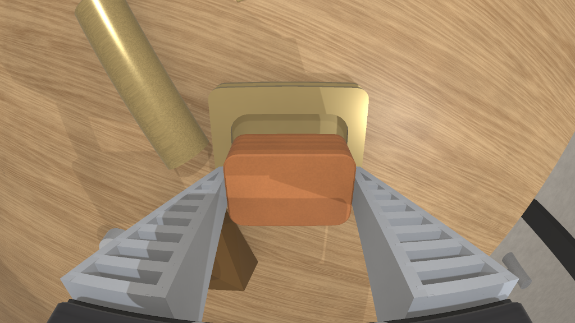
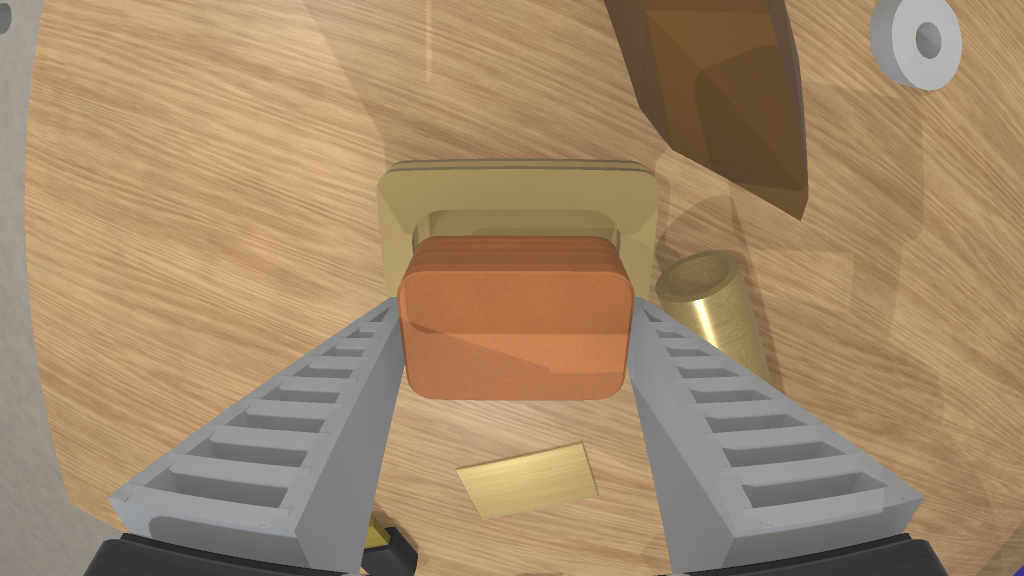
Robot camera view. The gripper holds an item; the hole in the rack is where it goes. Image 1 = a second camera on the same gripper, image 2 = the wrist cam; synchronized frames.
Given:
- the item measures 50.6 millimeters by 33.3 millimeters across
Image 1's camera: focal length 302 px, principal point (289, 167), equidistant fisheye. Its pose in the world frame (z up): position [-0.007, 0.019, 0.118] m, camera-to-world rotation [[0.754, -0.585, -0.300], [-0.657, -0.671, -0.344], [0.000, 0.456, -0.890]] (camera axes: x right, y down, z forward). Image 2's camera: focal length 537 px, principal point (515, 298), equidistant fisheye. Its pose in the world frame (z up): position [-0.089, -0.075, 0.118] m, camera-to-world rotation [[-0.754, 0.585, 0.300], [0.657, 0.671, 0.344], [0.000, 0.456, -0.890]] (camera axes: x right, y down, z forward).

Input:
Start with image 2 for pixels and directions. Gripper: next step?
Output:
It's lined up and straight, so push it straight in.
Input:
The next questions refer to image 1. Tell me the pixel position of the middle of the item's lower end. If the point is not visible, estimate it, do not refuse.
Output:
(289, 167)
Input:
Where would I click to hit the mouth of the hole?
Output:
(289, 152)
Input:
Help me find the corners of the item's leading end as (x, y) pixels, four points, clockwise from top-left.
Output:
(233, 135), (345, 135), (340, 196), (238, 196)
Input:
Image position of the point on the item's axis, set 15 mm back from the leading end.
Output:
(289, 184)
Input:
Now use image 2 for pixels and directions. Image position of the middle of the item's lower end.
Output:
(516, 296)
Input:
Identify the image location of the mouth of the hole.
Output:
(516, 277)
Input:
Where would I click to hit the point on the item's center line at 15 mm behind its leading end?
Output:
(515, 325)
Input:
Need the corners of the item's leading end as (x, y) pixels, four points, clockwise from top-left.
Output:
(415, 238), (616, 238), (606, 348), (425, 348)
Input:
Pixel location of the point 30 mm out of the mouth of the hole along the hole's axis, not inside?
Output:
(516, 332)
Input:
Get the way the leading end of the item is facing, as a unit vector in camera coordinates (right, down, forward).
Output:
[0.01, -0.46, 0.89]
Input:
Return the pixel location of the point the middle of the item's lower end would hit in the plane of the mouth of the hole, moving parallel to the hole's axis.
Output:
(516, 273)
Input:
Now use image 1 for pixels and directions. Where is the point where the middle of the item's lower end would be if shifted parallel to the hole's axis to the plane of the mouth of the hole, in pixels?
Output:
(289, 154)
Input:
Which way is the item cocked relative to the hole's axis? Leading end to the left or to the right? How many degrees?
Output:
0°
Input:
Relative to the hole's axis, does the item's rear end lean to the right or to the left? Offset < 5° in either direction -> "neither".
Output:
neither
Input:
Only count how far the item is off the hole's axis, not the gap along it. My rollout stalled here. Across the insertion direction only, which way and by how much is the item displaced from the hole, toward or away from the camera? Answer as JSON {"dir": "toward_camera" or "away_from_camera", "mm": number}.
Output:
{"dir": "away_from_camera", "mm": 1.3}
